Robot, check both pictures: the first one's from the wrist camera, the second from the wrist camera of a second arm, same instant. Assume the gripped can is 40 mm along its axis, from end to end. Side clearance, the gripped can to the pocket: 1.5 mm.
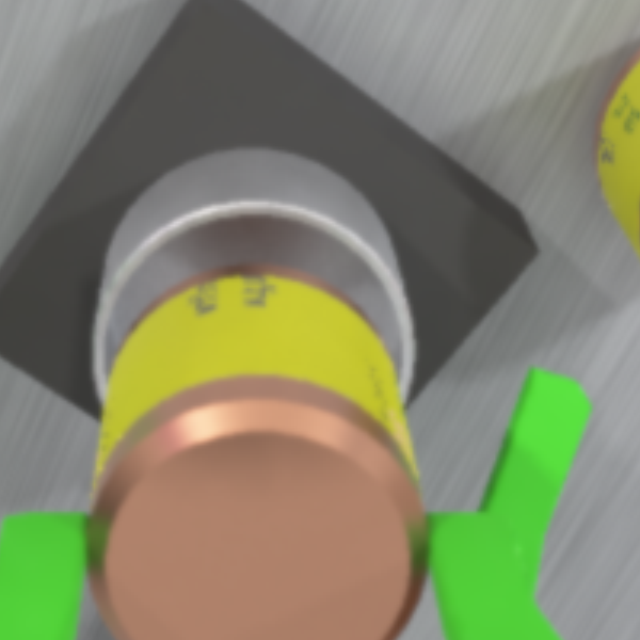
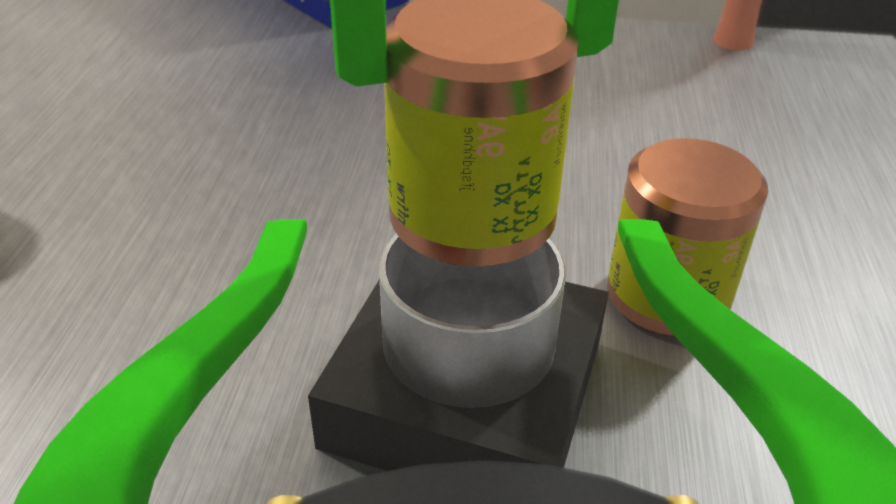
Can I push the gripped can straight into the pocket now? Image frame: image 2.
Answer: Yes. It's lined up and straight, so push it straight in.
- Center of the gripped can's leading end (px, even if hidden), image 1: (252, 395)
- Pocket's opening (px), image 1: (253, 360)
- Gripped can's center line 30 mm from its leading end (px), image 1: (256, 520)
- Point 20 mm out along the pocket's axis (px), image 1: (255, 431)
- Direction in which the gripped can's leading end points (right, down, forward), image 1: [0.00, -0.48, 0.88]
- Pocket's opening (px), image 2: (472, 264)
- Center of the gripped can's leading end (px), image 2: (472, 219)
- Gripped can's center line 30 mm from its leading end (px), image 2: (478, 78)
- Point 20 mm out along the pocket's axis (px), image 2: (476, 182)
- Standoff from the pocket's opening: 11 mm
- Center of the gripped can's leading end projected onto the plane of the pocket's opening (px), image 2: (470, 263)
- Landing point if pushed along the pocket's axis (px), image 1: (250, 357)
